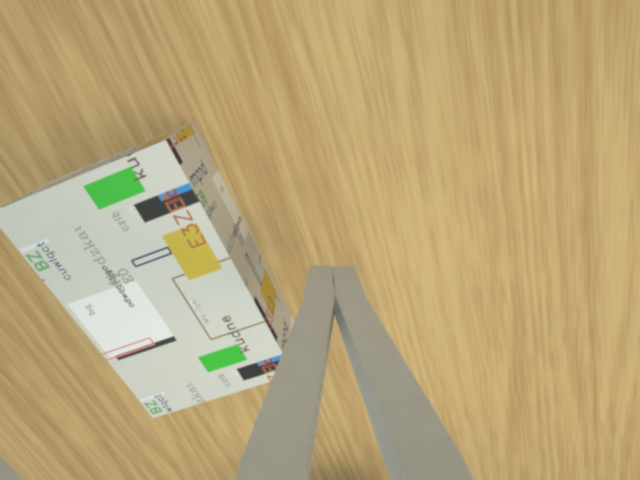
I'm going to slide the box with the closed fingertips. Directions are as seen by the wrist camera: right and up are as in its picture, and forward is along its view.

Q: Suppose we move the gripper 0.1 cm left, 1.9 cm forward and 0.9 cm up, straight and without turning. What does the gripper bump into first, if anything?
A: Nothing

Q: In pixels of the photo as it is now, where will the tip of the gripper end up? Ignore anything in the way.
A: (329, 251)

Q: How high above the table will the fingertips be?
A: 1.0 cm
